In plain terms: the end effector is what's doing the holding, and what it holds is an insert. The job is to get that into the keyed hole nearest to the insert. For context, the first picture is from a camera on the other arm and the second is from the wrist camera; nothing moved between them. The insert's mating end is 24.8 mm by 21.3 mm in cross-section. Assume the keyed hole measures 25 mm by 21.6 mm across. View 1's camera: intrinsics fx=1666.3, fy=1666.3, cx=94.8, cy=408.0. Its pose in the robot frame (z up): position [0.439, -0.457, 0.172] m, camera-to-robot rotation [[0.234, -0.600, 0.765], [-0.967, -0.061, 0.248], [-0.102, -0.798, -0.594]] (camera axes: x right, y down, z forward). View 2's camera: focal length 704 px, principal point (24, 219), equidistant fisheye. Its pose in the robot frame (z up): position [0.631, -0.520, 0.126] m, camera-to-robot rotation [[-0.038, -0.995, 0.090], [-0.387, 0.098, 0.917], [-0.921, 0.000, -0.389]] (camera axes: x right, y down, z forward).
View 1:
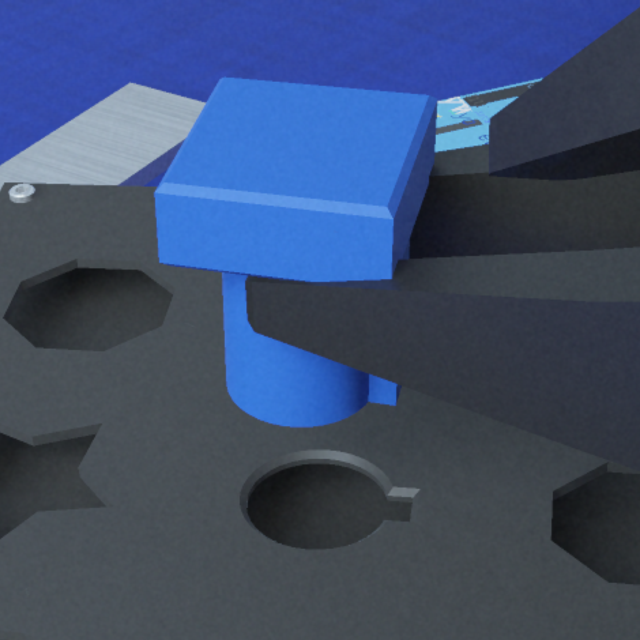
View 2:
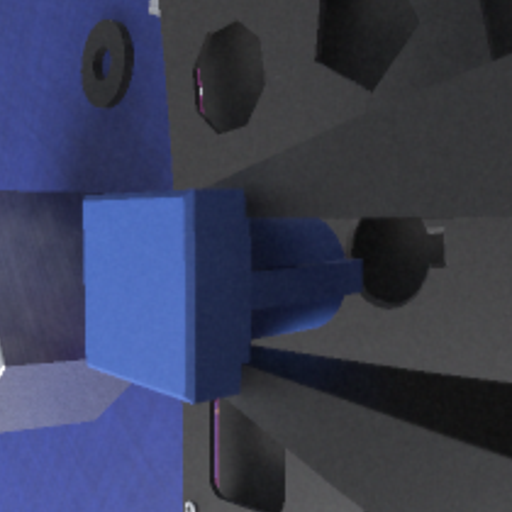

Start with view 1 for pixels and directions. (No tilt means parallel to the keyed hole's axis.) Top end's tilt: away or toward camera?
toward
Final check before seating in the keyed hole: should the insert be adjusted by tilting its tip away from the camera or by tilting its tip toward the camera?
It should be adjusted by tilting its tip 2° toward the camera.
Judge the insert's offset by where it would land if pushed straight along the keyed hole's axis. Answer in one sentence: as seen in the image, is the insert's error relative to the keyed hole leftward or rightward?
Its error is leftward.
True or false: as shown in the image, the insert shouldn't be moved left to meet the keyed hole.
True
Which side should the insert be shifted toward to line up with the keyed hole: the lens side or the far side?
the far side
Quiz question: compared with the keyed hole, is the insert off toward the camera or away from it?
Toward it
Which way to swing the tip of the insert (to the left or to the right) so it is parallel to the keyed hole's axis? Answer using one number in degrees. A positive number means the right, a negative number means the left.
1
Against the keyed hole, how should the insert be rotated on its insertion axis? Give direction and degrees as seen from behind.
Anticlockwise 6°
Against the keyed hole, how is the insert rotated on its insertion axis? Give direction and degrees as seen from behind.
Clockwise 6°
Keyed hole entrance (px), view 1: (316, 497)
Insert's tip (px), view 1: (301, 379)
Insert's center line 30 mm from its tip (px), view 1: (300, 199)
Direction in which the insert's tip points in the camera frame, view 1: [0.08, 0.78, 0.63]
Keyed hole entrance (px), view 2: (386, 252)
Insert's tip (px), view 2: (303, 271)
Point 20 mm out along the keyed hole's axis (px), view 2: (323, 255)
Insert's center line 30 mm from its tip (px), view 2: (177, 285)
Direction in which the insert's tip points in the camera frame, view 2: [0.91, -0.03, 0.42]
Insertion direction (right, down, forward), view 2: [0.92, 0.00, 0.39]
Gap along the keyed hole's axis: 24.3 mm
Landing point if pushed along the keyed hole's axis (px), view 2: (382, 266)
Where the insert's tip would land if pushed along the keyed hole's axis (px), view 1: (305, 509)
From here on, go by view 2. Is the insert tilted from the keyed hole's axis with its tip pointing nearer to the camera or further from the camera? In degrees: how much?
Further, 2 degrees
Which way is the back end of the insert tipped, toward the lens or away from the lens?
Toward the lens
